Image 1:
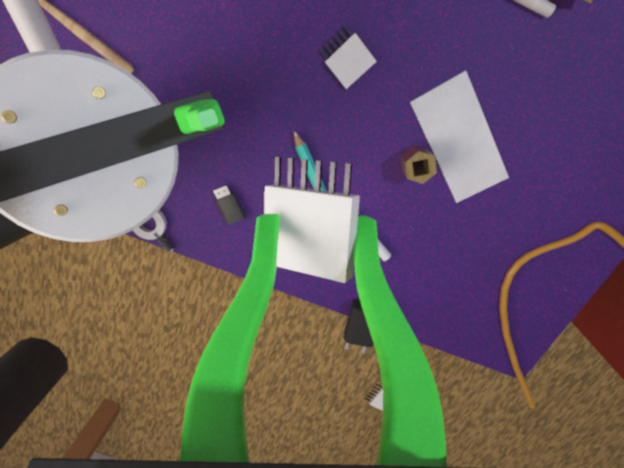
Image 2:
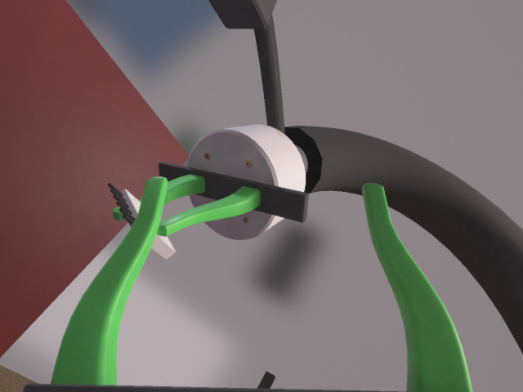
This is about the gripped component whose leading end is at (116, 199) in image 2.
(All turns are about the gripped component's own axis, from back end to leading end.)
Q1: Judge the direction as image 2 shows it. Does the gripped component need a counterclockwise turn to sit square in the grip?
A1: Yes
